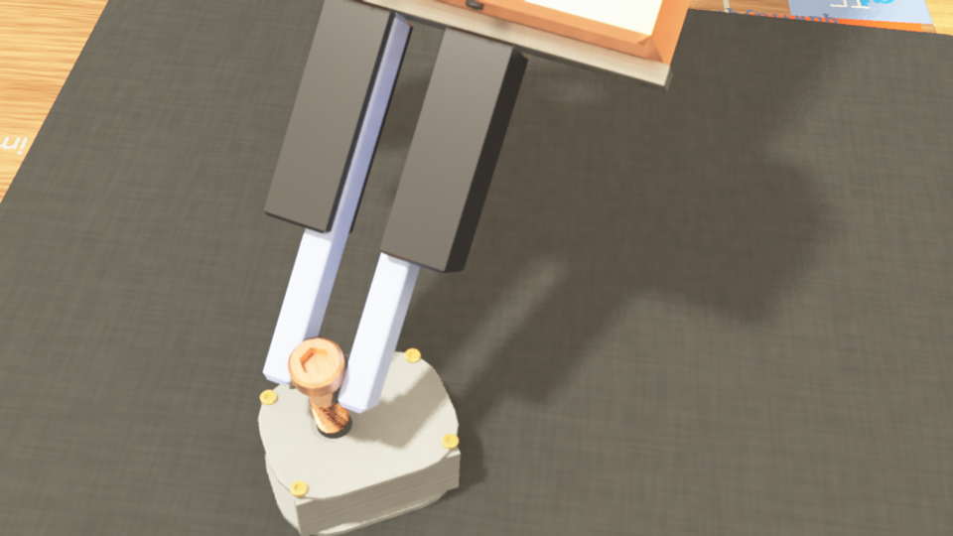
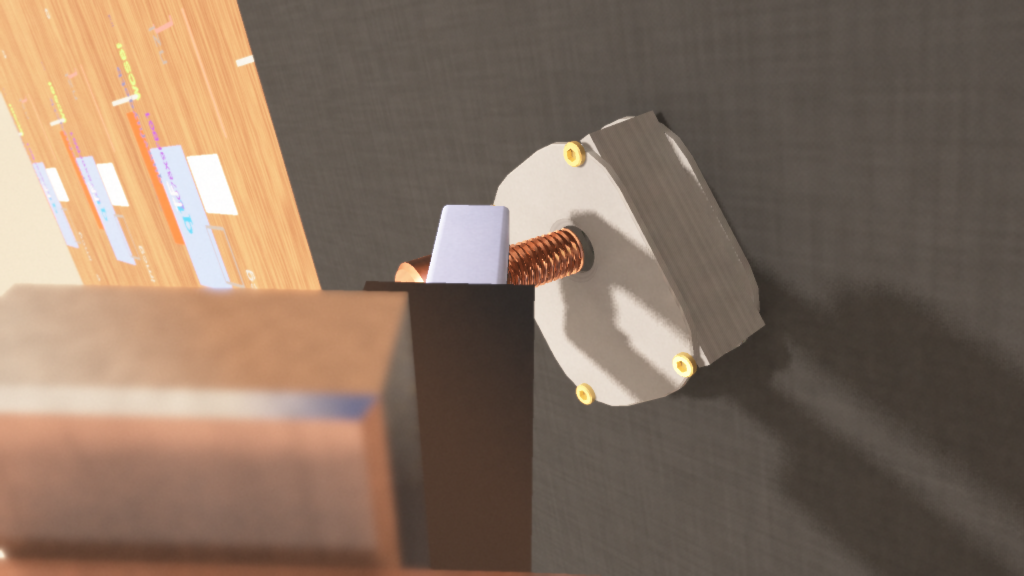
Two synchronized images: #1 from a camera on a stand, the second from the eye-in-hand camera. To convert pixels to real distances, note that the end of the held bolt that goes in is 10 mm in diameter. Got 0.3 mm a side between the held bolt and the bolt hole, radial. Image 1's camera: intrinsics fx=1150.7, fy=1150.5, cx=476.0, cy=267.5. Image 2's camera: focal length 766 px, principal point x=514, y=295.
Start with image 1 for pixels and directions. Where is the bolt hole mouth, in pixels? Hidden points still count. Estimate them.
x=334, y=422

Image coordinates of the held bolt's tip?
x=332, y=418

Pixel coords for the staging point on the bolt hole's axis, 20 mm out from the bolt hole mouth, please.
x=330, y=383

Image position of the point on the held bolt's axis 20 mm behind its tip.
x=323, y=388

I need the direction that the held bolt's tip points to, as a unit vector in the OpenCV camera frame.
[0.02, 0.53, 0.85]

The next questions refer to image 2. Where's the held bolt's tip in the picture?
x=571, y=250

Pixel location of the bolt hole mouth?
x=572, y=250

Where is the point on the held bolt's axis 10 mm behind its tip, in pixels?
x=531, y=263

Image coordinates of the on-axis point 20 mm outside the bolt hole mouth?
x=502, y=285

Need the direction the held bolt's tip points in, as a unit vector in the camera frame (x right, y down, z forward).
[0.84, -0.30, 0.46]

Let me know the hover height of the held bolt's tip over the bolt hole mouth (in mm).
1

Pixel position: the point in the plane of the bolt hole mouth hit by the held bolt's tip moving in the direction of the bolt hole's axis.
x=574, y=248

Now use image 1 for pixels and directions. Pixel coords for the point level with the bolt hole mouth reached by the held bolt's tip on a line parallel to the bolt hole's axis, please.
x=332, y=420

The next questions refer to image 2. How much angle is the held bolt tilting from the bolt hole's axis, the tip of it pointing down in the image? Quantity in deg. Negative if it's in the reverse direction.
6

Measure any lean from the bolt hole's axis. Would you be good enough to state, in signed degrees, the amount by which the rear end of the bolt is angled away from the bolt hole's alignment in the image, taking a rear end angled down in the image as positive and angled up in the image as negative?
-6°

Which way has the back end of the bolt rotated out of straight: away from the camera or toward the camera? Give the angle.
Away from the camera, 7°

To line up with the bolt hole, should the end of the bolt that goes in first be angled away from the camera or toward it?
away

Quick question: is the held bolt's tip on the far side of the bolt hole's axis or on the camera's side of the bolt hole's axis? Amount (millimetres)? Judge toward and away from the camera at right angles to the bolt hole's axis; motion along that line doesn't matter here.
1 mm to the camera's side
